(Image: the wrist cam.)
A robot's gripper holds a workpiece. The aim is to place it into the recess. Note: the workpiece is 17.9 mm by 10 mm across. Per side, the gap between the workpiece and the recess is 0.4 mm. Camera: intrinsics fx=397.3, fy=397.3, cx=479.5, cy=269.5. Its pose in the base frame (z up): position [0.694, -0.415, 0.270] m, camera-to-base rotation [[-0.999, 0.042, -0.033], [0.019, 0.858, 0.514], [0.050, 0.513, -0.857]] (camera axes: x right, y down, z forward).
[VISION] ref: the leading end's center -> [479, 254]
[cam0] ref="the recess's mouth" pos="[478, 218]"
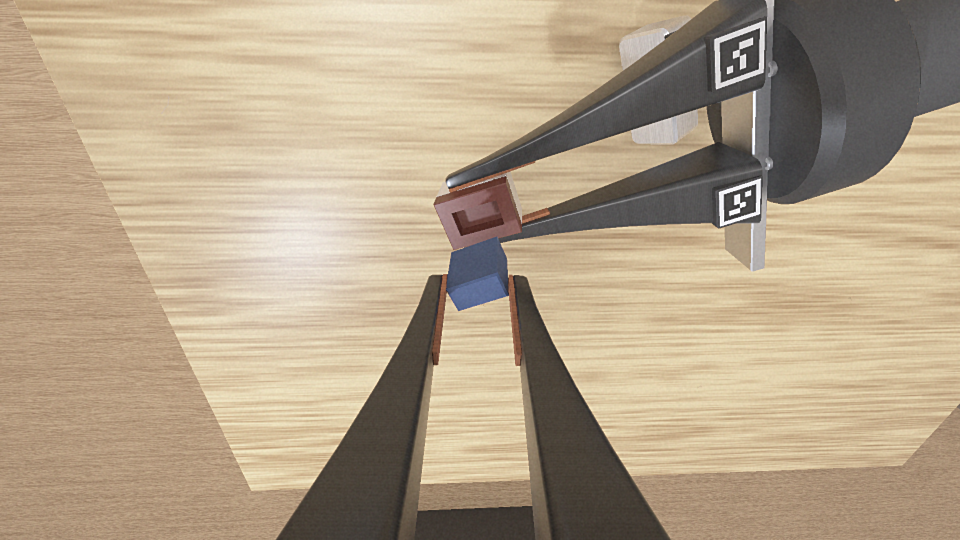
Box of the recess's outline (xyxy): [451, 200, 504, 236]
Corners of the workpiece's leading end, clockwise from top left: [453, 252], [496, 237], [504, 256], [463, 270]
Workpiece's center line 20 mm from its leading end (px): [477, 287]
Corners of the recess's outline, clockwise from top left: [451, 213], [496, 200], [504, 224], [460, 236]
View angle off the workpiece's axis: 33 deg
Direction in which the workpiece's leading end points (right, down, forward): [0.03, -0.57, 0.82]
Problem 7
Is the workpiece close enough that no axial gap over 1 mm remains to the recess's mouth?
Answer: No
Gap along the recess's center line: 18 mm
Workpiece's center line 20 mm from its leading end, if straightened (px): [474, 286]
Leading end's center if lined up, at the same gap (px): [473, 240]
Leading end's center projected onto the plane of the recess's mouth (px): [483, 231]
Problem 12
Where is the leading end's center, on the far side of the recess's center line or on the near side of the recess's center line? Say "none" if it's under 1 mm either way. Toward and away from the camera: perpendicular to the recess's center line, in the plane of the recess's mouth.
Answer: Far side
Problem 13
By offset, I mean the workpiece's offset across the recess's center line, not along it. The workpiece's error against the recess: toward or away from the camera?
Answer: Away
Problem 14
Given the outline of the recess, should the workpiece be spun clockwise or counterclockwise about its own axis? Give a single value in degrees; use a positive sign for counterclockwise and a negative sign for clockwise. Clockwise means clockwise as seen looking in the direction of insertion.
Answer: -3
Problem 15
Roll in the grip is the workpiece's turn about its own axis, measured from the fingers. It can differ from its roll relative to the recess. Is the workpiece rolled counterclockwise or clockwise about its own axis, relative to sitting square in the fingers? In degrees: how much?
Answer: Counterclockwise, 24 deg
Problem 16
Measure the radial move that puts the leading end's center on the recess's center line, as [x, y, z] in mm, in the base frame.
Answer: [1.9, -5.5, 0.0]
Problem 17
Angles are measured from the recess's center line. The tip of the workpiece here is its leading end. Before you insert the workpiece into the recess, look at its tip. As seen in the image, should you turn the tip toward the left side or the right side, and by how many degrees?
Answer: The right side, 3 degrees
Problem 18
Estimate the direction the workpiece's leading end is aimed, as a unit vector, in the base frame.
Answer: [-0.08, -0.07, -0.99]
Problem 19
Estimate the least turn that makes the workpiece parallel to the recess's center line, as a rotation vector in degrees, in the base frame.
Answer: [1, 3, 0]
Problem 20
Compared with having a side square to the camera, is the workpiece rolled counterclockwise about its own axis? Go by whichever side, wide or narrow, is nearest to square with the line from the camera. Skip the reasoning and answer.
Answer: Yes
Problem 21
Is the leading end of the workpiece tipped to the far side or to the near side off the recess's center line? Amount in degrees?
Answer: Near side, 1 deg
